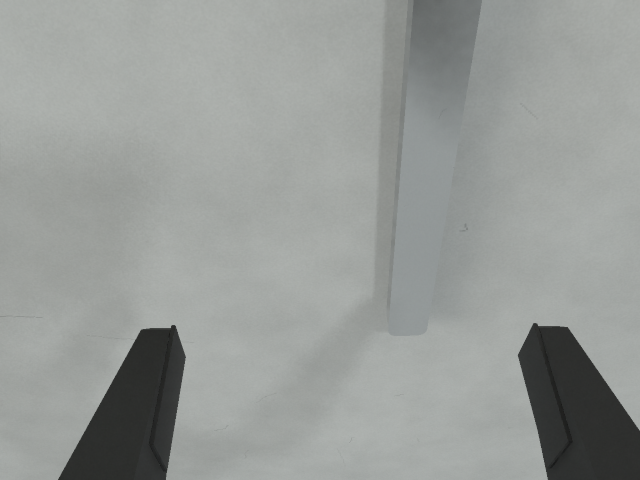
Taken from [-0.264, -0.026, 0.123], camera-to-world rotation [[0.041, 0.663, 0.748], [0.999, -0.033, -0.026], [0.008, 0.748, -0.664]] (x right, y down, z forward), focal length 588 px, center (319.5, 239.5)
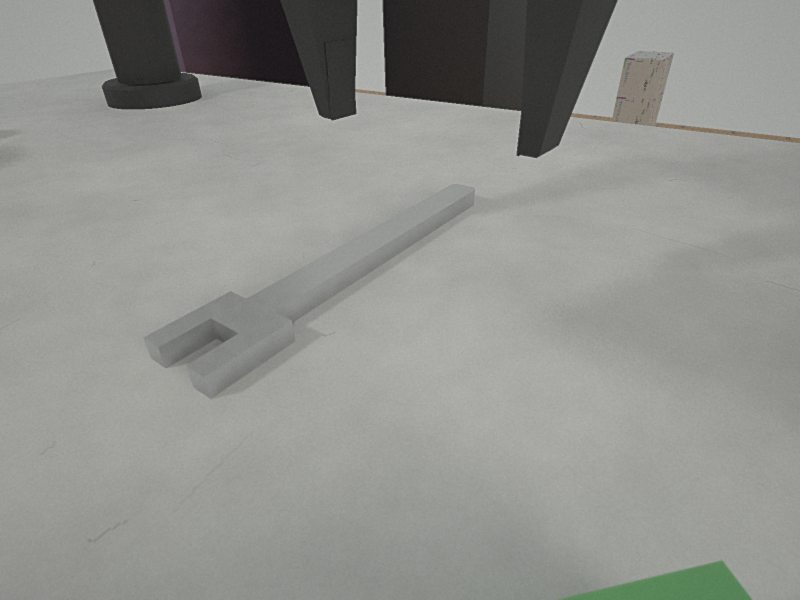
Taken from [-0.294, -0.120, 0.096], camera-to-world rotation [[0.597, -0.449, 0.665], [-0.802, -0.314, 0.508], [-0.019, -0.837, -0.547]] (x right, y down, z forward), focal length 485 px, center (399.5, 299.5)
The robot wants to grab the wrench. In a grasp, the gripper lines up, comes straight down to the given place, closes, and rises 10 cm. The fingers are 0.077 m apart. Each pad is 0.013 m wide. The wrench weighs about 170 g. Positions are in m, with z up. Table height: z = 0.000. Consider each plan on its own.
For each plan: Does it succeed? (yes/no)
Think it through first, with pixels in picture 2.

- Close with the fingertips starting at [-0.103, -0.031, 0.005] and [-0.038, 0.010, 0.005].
Open fingertips: [496, 218] and [484, 165]
Their height above the table: 0.005 m
Way in: clear.
Between the pads: nothing. They close 0.002 m to the side of it.
Answer: no

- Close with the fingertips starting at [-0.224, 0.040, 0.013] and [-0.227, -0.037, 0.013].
Open fingertips: [161, 265] and [306, 349]
Their height above the table: 0.013 m
Way in: clear.
Between the pads: nothing. They close 0.005 m short of it.
Answer: no

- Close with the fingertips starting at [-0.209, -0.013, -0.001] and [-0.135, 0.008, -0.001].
Open fingertips: [301, 329] and [388, 235]
Their height above the table: -0.001 m
Way in: a finger hits the wrench at [280, 303].
Answer: no

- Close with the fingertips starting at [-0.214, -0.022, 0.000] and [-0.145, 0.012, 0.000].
Open fingertips: [310, 343] and [366, 238]
Their height above the table: 0.000 m
Way in: a finger hits the wrench at [289, 322].
Answer: no
